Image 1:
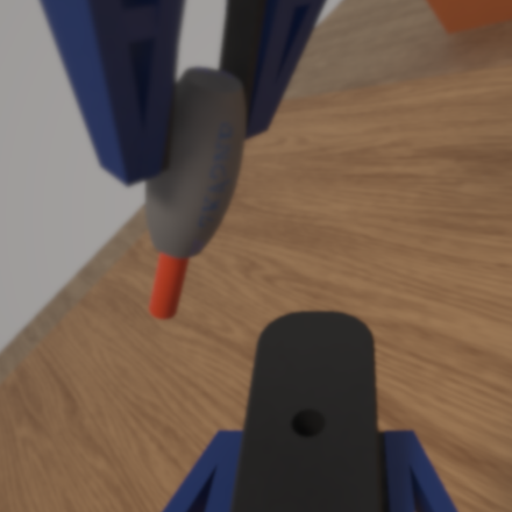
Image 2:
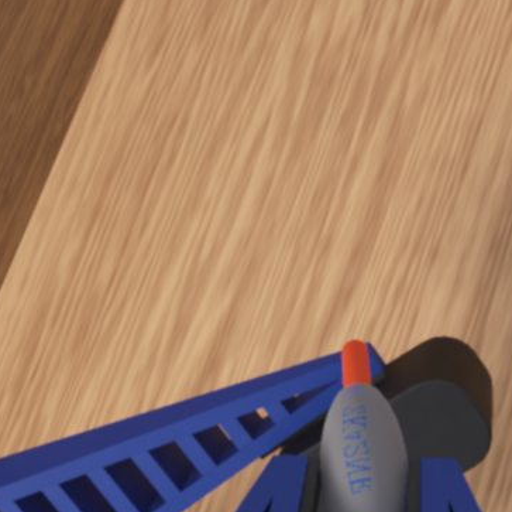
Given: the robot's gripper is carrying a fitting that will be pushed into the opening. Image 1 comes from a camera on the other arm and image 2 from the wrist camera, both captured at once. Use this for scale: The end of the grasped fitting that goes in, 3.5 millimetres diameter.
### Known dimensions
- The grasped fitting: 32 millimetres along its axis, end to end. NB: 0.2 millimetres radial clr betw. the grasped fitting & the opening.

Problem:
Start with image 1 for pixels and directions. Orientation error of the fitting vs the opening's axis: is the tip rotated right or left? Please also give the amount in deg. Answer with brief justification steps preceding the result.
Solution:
Tip at x=163, y=310
30 mm back along its center line: x=209, y=95
If it were straight, that would be at x=116, y=89
The difference has a component of 91.6 px right
At about 10.04 px/mm, that's 91.6 / 10.04 = 9.1 mm
Its tail end leans asin(9.1 / 30) = 18° that way, so its tip points left
=> 18 deg left
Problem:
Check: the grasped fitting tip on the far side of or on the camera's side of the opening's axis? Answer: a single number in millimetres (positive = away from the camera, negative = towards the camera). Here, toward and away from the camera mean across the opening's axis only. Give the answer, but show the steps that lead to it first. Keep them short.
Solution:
Image 1: tip at x=163, y=310, opening at x=308, y=422
Image 2: tip at x=354, y=349, opening at x=369, y=469
Let g be the gap along the axis, d the offset away from image 1's camera, and s the offset to the right in image 1
s ≈ -15.2 mm
In image 1 it looks 14.9 mm out along the axis: 0.62 g + 0.77 d + 0.12 s = 14.9
In image 2 it looks -14.3 mm out along the axis: 0.56 g - 0.74 d + 0.37 s = -14.3
Solving: g = 6.4 mm, d = 16.6 mm
=> +16.6
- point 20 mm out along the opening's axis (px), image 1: x=301, y=292
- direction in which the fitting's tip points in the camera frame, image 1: [-0.30, 0.82, 0.49]
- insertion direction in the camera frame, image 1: [0.00, 0.83, 0.56]
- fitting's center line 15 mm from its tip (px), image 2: x=360, y=426
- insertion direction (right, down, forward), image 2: [0.11, -0.23, 0.97]
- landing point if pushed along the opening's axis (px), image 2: x=362, y=330
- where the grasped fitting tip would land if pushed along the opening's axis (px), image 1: x=170, y=346
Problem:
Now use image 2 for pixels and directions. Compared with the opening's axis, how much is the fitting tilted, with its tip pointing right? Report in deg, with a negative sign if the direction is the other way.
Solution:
-16
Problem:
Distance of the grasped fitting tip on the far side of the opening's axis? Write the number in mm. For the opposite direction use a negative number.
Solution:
-21.2
